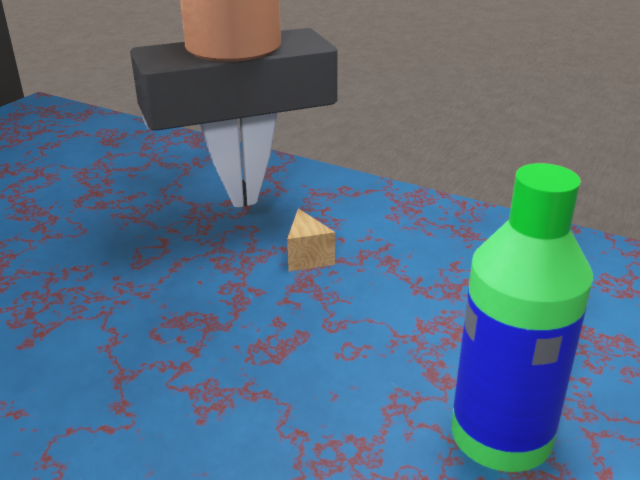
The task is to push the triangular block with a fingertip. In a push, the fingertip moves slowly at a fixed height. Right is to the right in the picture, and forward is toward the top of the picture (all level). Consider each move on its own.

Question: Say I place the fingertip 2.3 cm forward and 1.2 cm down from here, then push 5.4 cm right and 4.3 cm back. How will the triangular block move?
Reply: It slides, and turns clockwise by about 60° (seen from above).

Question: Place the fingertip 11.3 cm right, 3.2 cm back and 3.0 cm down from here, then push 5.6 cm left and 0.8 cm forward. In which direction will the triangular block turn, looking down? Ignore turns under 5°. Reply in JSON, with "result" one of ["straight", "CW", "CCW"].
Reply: {"result": "CW"}

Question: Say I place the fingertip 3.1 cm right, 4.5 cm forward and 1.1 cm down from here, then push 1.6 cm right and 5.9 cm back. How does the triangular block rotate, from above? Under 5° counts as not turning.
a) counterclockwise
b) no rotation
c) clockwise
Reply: b

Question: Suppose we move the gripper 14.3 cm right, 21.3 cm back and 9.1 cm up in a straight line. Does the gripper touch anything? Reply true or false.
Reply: true

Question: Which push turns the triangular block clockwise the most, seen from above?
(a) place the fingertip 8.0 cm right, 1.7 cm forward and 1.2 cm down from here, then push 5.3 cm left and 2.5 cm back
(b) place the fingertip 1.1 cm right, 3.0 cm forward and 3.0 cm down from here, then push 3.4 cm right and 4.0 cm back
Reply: (b)

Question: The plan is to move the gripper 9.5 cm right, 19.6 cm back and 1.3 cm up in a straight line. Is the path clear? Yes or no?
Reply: No

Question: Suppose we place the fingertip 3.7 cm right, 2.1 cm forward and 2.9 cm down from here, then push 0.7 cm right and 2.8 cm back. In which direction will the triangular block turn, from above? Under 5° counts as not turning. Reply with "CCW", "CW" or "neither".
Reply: neither

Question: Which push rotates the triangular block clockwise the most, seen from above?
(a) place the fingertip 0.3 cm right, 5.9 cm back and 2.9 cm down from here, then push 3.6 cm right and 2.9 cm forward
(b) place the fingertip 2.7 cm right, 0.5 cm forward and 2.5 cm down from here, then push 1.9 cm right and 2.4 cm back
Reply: (b)
